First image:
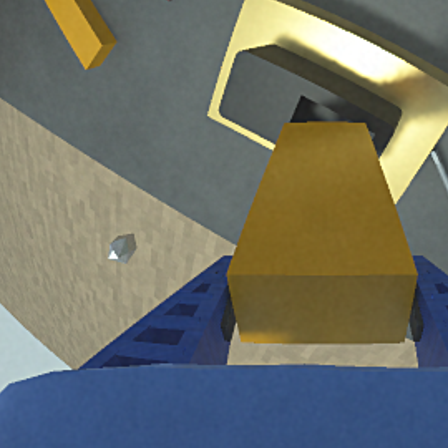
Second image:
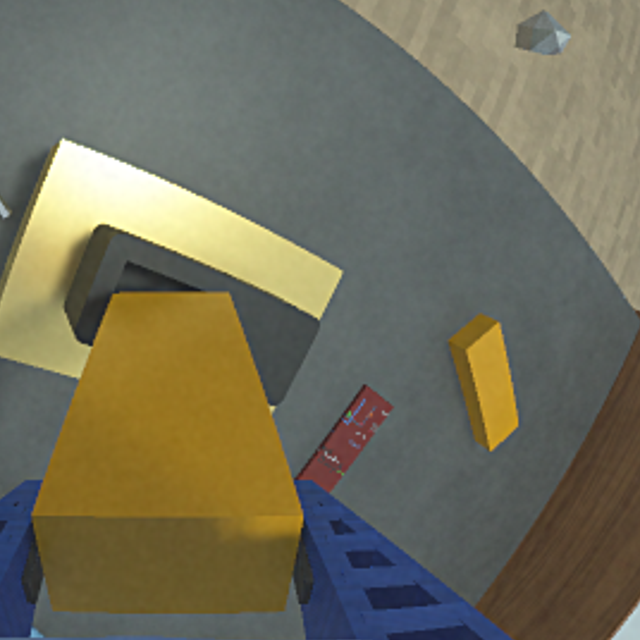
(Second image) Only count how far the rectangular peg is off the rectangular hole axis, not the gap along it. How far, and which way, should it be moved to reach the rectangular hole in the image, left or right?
2.0 mm right

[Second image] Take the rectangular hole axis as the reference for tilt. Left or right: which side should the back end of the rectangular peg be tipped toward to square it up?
Right

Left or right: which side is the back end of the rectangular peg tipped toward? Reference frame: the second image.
Left

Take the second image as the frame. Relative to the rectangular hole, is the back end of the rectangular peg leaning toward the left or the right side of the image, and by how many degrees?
Toward the left side, 17 degrees

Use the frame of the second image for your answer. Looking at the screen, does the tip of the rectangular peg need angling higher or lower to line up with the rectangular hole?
Lower

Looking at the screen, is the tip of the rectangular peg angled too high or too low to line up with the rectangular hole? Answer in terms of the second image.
Too high

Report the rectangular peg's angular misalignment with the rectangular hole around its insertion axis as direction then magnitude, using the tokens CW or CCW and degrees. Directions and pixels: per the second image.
CCW 25

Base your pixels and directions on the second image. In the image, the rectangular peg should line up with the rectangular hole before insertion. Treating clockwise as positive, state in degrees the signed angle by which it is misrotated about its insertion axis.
-25°
